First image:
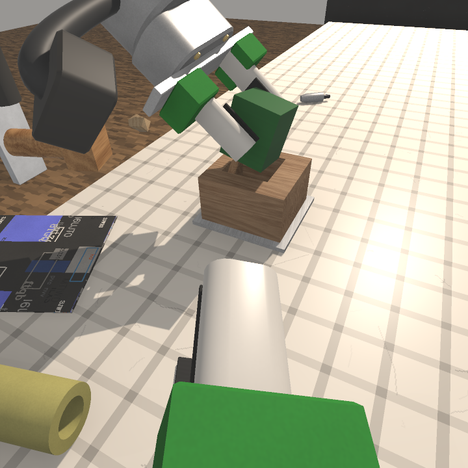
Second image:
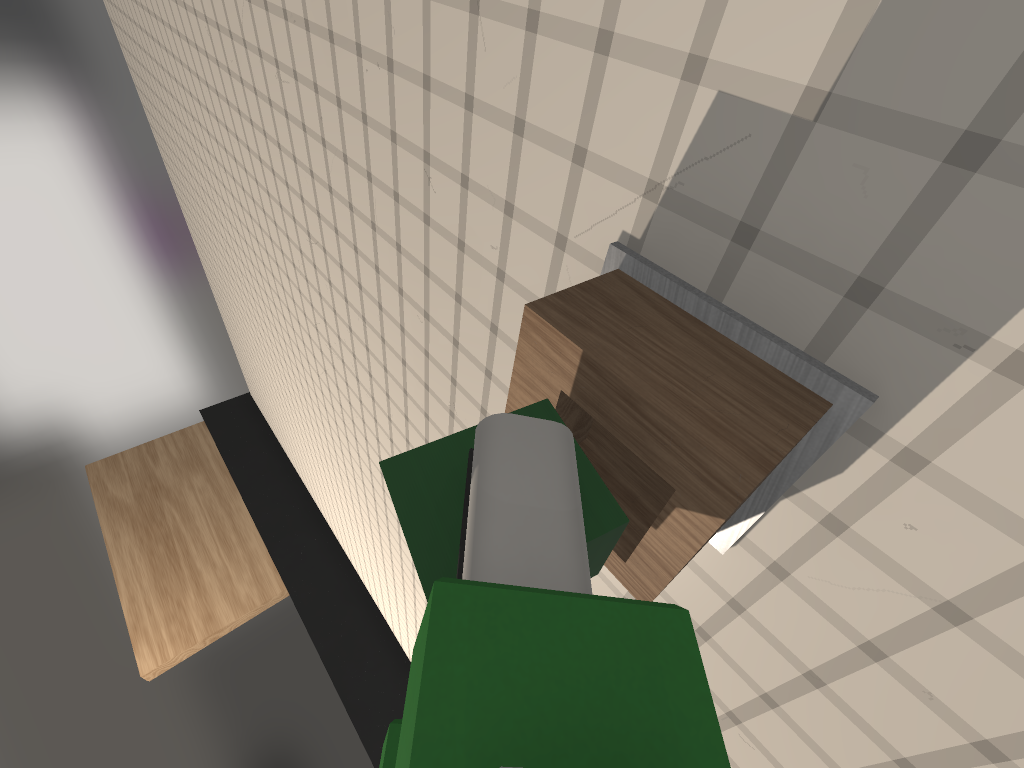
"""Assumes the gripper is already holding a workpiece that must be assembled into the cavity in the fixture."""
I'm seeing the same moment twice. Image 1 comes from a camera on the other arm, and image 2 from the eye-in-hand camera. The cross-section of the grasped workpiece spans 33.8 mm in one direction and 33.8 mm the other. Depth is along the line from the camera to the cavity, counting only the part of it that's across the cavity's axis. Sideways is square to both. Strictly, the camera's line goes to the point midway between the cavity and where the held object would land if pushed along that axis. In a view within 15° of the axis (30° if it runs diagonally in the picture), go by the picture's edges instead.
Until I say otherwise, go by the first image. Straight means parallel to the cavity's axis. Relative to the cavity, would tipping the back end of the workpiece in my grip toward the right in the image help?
No

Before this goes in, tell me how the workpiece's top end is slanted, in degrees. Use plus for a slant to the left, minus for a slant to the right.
-16°

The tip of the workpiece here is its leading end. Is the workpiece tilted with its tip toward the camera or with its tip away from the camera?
It's tilted 2° with its tip toward the camera.

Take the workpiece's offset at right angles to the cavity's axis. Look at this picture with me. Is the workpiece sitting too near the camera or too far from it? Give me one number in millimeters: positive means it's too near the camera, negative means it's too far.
+5.3 mm

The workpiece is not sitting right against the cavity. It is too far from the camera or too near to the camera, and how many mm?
Too near to the camera, by 5.3 mm.

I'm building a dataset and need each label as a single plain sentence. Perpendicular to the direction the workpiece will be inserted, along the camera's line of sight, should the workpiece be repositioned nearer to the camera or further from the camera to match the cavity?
It should be repositioned further from the camera.

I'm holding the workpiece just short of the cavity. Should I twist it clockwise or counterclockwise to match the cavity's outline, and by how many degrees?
Counterclockwise, 2 degrees.

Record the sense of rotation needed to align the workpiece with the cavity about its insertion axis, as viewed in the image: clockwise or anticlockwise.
anticlockwise

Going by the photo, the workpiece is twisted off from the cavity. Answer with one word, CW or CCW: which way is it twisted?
CW

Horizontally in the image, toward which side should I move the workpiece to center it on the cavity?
The right.
